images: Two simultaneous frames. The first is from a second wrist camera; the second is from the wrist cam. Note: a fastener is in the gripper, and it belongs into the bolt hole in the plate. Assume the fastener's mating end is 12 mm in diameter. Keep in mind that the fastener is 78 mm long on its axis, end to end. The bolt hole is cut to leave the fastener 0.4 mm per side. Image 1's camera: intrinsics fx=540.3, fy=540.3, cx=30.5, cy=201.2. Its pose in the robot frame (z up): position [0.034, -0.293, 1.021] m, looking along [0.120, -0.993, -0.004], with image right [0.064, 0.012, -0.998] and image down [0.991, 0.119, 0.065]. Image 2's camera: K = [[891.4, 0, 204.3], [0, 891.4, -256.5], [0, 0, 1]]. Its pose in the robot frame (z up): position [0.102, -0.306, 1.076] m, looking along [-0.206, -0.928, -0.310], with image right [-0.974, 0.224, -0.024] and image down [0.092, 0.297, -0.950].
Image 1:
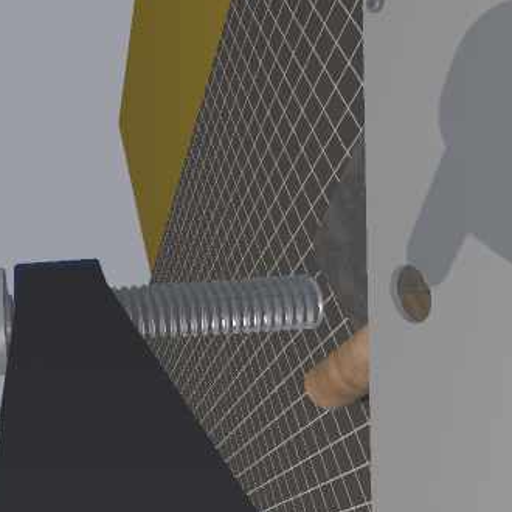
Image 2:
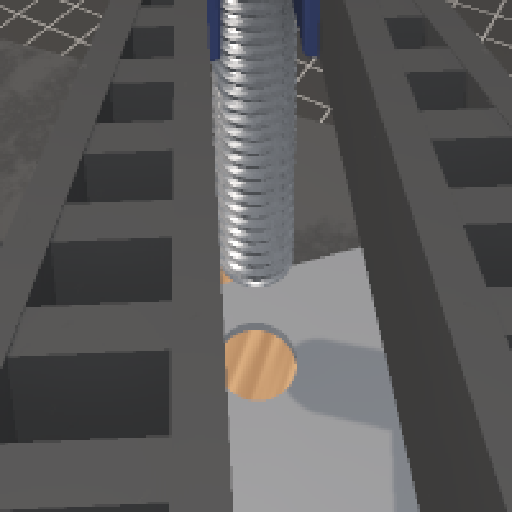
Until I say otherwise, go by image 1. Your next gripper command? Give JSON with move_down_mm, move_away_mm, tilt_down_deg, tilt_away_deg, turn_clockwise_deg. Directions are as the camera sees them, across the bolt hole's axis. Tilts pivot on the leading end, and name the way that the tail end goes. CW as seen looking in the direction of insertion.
{"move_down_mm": -0.2, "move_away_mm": 0.2, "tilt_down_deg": 0, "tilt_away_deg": 0, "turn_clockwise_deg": 0}
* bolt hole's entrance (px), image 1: (409, 293)
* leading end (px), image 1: (310, 300)
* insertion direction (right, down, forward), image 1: [1.00, -0.07, 0.00]
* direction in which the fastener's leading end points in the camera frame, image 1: [1.00, -0.06, 0.01]
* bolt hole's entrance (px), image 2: (256, 359)
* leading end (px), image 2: (255, 255)
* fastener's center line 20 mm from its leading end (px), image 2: (254, 148)
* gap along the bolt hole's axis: 21.7 mm
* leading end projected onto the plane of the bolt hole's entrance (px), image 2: (256, 361)
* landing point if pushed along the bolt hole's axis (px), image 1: (410, 294)
